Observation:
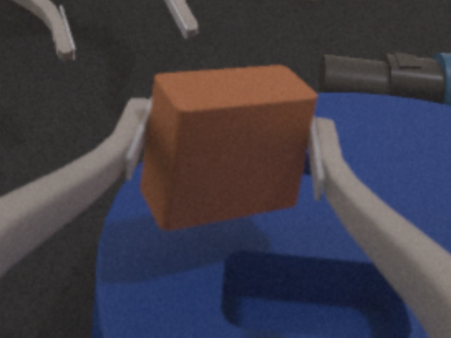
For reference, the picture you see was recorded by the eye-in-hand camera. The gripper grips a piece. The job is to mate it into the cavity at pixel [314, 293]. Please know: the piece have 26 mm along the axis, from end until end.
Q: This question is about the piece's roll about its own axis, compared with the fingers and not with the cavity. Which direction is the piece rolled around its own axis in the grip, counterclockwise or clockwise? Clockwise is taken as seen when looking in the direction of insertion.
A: counterclockwise
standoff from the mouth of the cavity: 11.8 mm

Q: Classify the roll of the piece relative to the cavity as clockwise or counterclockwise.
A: counterclockwise

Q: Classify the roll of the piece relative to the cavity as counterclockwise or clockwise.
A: counterclockwise
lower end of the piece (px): [219, 195]
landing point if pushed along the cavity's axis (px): [213, 242]

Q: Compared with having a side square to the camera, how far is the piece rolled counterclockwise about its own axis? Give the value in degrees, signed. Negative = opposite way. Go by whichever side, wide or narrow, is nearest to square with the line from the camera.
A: 30

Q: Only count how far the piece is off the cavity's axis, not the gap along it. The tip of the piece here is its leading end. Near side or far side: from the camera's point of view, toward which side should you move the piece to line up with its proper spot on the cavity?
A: Near side

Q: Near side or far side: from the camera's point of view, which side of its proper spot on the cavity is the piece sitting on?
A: Far side

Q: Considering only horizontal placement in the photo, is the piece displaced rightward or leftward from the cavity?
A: It's displaced leftward.

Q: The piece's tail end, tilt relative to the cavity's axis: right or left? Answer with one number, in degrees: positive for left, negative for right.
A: -3

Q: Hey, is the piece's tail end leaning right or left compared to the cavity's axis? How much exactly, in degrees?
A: right, 3 deg
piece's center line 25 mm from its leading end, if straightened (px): [231, 89]
